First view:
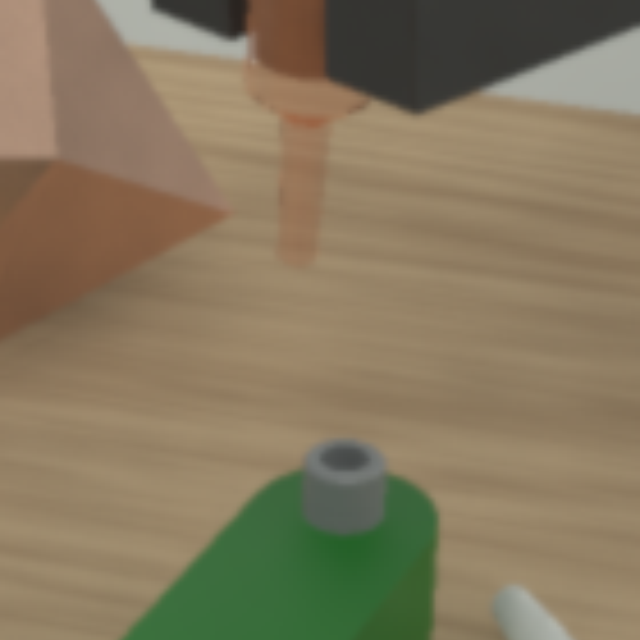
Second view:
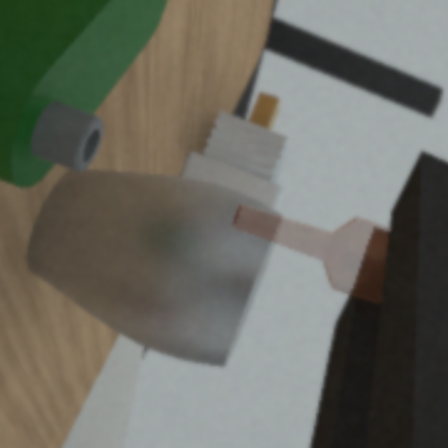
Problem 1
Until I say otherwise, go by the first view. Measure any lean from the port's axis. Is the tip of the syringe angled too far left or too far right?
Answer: Too far left
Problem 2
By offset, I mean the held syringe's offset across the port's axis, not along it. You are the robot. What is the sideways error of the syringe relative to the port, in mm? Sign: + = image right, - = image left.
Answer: -5.7 mm
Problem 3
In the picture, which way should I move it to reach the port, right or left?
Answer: right
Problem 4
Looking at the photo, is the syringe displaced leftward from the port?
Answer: Yes
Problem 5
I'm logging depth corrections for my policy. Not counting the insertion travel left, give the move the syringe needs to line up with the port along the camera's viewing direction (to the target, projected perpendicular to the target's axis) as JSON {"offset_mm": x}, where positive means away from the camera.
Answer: {"offset_mm": -1.1}
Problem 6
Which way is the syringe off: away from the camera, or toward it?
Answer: away
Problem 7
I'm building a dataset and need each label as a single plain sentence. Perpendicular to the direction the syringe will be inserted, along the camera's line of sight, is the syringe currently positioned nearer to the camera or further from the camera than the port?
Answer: It is positioned further from the camera.
